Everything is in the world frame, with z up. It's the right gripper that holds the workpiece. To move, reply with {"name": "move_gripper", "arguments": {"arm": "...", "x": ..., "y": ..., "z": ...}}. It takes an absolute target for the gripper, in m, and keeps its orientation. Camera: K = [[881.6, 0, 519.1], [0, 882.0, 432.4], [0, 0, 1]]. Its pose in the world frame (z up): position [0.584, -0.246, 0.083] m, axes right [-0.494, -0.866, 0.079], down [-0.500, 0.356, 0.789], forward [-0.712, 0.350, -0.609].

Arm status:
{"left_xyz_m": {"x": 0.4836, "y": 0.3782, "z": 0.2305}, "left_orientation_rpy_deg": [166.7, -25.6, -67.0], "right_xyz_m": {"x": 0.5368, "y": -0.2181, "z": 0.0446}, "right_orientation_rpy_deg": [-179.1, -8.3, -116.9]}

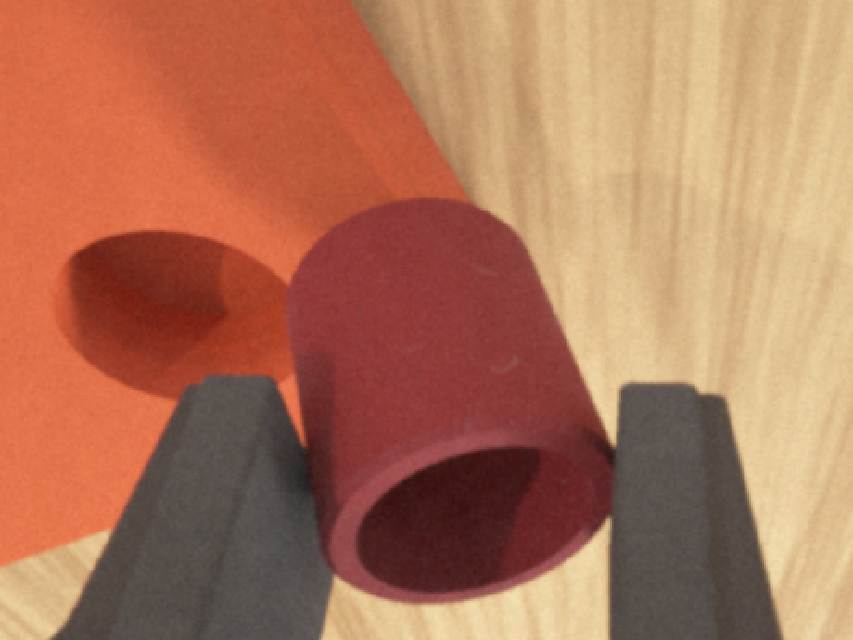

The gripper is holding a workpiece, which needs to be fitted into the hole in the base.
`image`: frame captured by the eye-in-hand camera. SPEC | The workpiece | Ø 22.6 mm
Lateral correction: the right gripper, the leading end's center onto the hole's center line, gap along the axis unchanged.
{"name": "move_gripper", "arguments": {"arm": "right", "x": 0.5425, "y": -0.1947, "z": 0.0446}}
